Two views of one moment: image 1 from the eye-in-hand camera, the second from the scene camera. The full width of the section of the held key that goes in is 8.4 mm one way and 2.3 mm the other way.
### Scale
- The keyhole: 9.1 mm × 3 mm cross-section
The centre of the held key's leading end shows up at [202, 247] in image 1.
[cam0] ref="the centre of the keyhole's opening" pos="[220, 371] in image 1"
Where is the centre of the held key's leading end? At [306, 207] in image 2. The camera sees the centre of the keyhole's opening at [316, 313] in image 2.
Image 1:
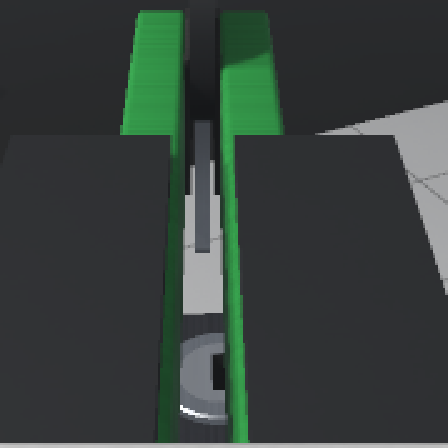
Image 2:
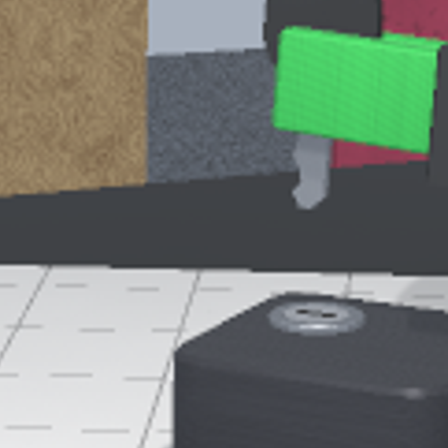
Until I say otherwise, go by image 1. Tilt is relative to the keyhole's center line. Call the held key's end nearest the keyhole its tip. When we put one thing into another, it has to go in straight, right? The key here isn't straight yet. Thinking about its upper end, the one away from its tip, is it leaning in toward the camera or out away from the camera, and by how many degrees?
In toward the camera, 2.9 degrees.
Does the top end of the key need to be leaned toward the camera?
No
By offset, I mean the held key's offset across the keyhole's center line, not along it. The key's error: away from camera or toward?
Away from the camera.
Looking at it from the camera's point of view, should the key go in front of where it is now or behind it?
front
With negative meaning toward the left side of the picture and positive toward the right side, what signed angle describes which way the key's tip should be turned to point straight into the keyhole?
+3.1°
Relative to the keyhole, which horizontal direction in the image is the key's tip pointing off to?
Left
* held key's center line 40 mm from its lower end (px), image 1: [202, 20]
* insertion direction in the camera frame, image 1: [0.06, 0.90, 0.44]
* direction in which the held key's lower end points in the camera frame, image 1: [0.00, 0.88, 0.48]
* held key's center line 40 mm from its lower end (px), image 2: [323, 24]
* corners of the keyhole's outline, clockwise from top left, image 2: [295, 312], [300, 309], [338, 314], [332, 318]
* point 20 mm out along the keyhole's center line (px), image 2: [318, 224]
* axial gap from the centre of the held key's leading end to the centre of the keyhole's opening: 0.0240 m
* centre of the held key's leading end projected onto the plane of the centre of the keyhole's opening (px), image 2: [304, 314]
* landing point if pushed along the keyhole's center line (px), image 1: [210, 363]
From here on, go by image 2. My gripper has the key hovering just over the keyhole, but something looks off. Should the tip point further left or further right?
Further right.
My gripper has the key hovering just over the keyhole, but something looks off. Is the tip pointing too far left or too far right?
Too far left.
